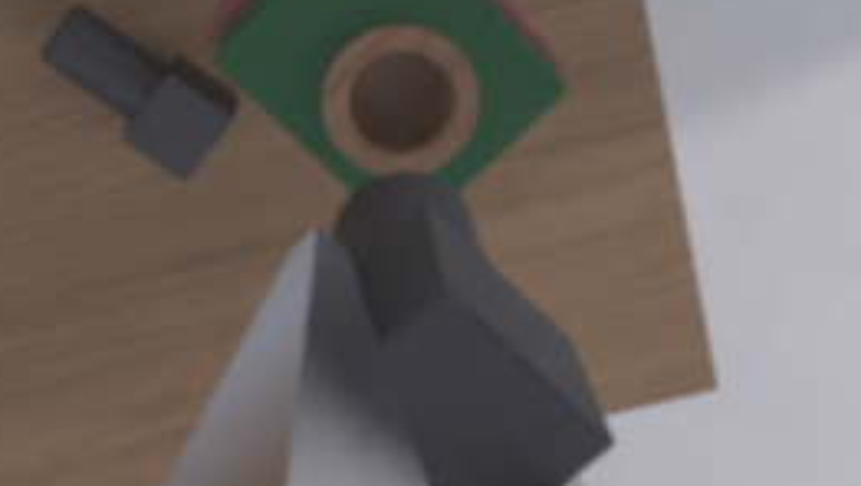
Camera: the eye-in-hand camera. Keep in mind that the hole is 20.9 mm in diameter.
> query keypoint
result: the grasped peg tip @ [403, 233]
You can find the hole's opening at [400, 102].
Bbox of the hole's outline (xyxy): [348, 51, 452, 152]
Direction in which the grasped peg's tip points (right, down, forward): [0.00, -0.32, 0.95]
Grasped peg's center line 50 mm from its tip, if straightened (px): [433, 408]
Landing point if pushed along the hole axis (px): [380, 104]
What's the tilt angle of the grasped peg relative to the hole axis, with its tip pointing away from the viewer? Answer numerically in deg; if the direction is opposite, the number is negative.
0
